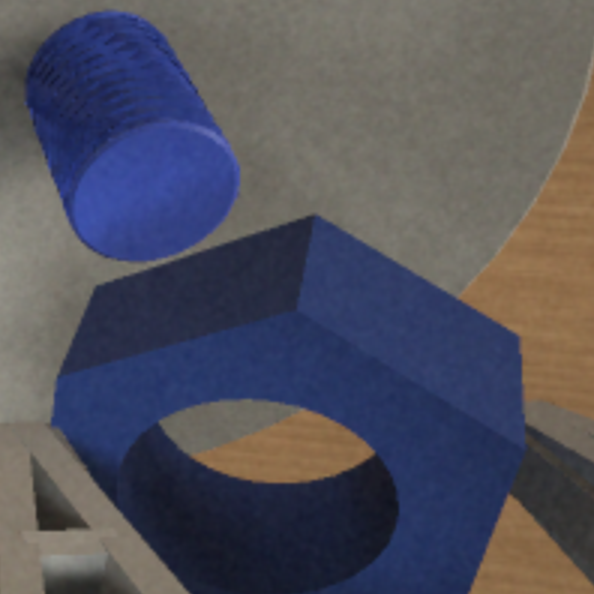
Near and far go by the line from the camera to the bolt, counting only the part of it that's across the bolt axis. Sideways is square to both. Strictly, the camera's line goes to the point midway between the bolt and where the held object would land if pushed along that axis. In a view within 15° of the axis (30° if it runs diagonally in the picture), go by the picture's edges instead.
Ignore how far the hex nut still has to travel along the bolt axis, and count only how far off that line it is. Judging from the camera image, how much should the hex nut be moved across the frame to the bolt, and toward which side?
1.8 mm toward the left

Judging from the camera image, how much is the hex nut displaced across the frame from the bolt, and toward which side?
1.8 mm toward the right

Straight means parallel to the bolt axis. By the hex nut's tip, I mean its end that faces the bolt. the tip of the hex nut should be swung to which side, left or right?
left

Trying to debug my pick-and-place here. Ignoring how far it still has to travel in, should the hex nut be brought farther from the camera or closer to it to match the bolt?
Farther
